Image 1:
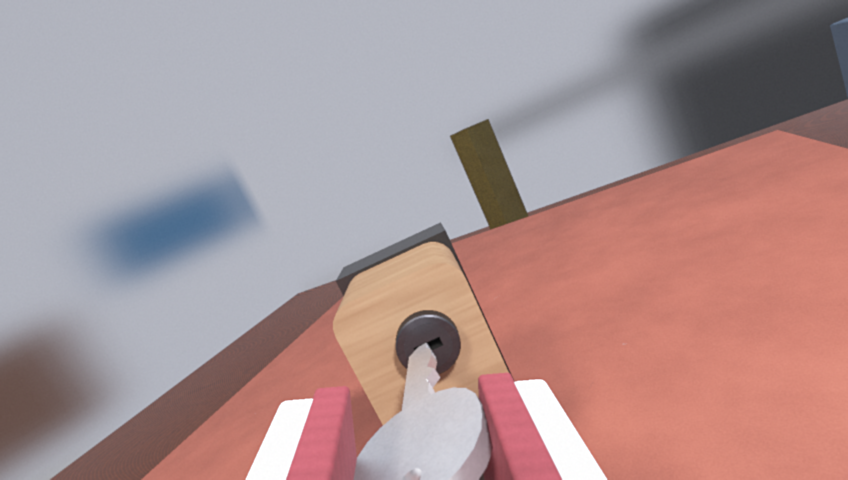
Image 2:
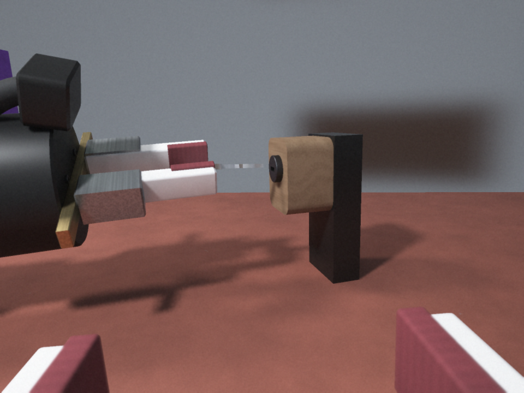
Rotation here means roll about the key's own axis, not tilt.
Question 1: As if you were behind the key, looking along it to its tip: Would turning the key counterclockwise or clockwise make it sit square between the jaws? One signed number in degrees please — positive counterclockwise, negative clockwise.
-29
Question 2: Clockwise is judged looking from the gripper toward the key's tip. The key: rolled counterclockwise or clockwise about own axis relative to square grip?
Counterclockwise
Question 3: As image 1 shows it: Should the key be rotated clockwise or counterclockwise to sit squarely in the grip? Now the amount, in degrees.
Clockwise, 29°
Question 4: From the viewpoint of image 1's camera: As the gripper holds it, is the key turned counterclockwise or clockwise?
Counterclockwise
